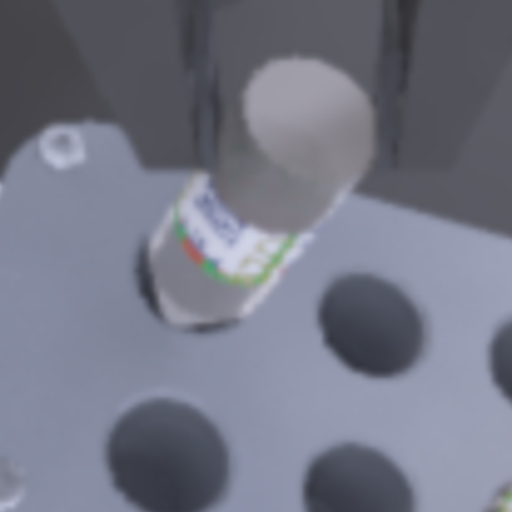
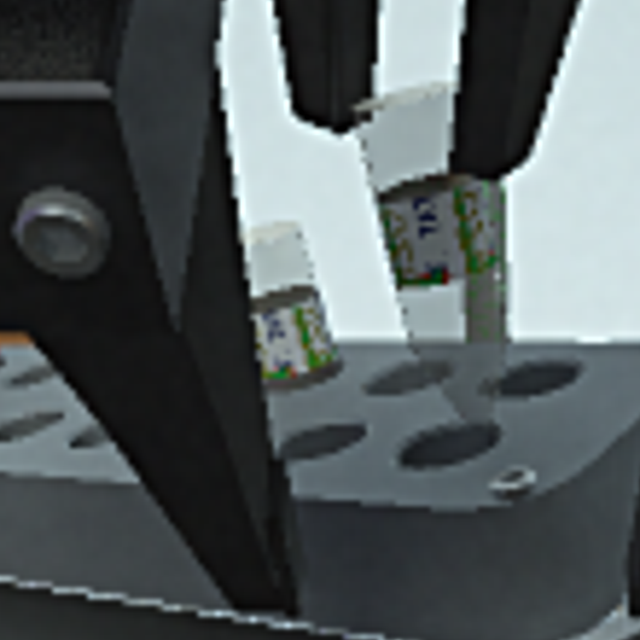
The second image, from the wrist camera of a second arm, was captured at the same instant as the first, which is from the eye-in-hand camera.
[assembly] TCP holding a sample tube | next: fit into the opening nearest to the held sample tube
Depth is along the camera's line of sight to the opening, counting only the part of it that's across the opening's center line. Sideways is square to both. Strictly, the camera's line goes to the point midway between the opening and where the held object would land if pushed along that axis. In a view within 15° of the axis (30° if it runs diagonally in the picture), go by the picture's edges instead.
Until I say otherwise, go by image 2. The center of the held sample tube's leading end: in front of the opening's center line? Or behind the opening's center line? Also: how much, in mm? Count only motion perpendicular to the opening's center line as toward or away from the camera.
behind, 3 mm

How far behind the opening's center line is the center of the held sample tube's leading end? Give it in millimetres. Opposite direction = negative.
3

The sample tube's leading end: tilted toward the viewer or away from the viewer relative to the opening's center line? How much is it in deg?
0°

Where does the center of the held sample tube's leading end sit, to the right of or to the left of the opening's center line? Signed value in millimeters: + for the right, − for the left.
5

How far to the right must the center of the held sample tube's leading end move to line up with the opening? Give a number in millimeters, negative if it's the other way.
-5
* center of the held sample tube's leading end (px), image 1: [176, 312]
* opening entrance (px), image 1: [195, 274]
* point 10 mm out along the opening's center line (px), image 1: [225, 231]
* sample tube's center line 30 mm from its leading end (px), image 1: [277, 170]
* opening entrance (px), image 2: [446, 444]
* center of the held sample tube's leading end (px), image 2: [479, 422]
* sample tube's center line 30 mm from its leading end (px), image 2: [424, 177]
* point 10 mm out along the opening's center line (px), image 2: [427, 367]
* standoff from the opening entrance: 1 mm
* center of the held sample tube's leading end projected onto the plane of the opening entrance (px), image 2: [480, 426]
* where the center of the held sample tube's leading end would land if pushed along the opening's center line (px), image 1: [174, 314]

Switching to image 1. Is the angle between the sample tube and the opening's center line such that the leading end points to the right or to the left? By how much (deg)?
0°
